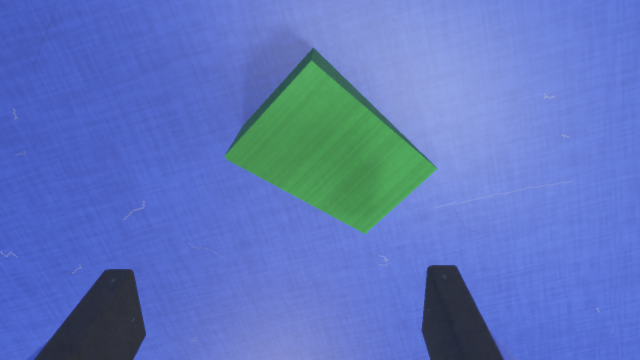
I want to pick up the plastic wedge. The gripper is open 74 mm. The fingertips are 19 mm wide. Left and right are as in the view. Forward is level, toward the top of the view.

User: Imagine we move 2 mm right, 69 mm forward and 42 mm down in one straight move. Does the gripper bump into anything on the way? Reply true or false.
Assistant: false

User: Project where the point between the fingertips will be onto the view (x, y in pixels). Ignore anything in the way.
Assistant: (293, 14)

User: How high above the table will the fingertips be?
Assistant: 17 mm

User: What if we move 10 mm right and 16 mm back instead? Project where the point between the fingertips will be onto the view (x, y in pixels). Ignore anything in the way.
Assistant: (320, 350)

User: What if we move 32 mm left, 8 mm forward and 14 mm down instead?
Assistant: (172, 246)
